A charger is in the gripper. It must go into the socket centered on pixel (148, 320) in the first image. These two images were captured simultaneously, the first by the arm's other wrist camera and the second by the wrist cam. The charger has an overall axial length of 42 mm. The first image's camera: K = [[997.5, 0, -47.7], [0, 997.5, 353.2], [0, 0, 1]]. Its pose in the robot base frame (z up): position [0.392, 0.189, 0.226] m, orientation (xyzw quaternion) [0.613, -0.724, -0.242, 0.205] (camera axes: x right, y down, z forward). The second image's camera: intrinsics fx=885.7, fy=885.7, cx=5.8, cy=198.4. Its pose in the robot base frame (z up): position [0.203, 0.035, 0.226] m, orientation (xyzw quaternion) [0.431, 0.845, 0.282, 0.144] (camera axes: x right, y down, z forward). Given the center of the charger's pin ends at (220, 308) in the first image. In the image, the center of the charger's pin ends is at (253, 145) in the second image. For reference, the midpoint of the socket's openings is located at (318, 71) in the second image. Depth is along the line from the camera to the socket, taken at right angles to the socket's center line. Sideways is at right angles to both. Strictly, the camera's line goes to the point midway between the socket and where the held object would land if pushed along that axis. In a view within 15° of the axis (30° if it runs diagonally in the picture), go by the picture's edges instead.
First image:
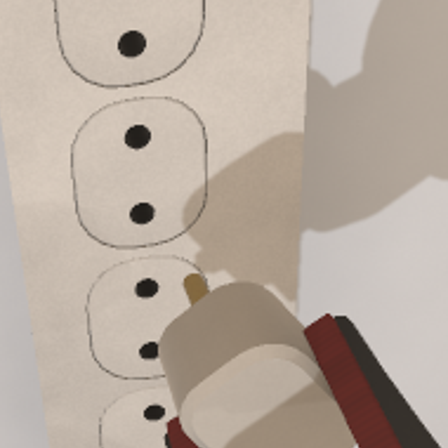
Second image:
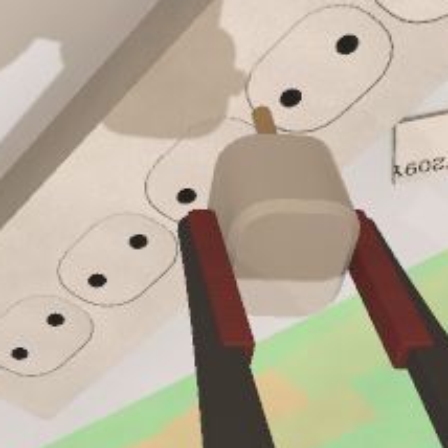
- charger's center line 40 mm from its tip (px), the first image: (271, 421)
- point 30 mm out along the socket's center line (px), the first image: (170, 398)
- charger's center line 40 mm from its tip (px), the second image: (286, 260)
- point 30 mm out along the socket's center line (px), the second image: (355, 135)
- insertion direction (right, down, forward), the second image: [0.00, -0.60, 0.80]
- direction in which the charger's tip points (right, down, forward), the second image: [0.05, -0.63, 0.77]
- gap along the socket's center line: 2.3 cm
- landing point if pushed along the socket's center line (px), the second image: (233, 96)
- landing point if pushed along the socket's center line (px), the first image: (198, 251)
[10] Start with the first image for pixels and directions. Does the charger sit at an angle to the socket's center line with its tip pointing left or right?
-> left
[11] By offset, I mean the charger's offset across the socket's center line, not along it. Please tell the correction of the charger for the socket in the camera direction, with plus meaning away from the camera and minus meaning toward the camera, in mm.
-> +15 mm
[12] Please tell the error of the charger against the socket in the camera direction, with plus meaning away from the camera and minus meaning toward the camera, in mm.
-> -15 mm
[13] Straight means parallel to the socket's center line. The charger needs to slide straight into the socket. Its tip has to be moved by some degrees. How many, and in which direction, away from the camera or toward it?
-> 3 degrees, toward the camera.
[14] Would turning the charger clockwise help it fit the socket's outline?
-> Yes.
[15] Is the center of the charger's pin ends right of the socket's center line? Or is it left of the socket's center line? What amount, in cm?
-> right, 1.6 cm
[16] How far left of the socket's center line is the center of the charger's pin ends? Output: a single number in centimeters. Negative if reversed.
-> -1.6
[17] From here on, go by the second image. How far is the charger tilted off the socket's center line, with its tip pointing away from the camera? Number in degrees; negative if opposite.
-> 0
